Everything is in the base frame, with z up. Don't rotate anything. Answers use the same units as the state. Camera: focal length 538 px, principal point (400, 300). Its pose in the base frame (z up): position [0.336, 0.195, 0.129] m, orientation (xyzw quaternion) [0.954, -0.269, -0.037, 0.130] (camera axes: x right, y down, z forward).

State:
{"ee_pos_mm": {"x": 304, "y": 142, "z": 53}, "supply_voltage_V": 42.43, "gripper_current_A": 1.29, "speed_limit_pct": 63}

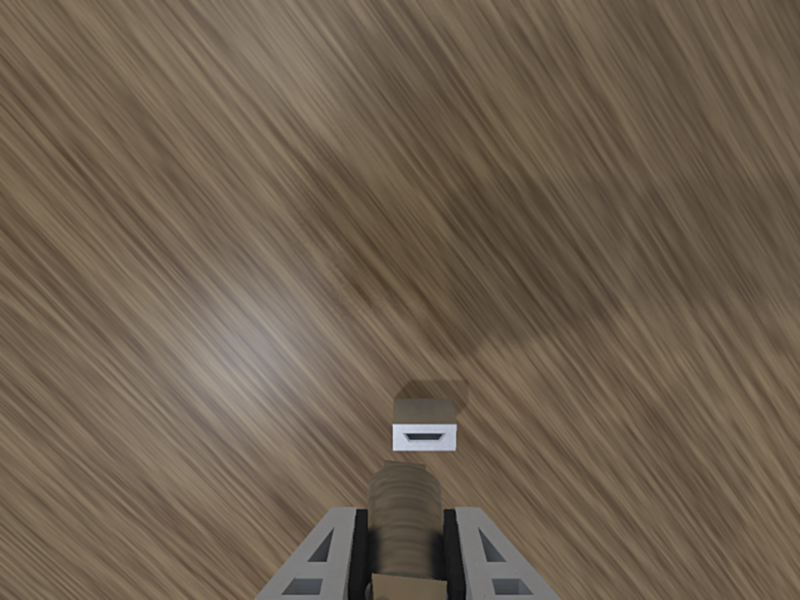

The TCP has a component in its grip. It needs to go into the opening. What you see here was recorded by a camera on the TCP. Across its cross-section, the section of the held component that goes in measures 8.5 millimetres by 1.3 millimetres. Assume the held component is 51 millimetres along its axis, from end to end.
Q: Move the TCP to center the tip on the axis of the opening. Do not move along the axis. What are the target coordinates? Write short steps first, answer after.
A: Now at {"x": 304, "y": 142, "z": 53}
Move by {"x": 2, "y": -6, "z": 0}
x: 304 + 2 = 306
y: 142 - 6 = 136
z: 53 + 0 = 53
So: {"x": 306, "y": 136, "z": 53}
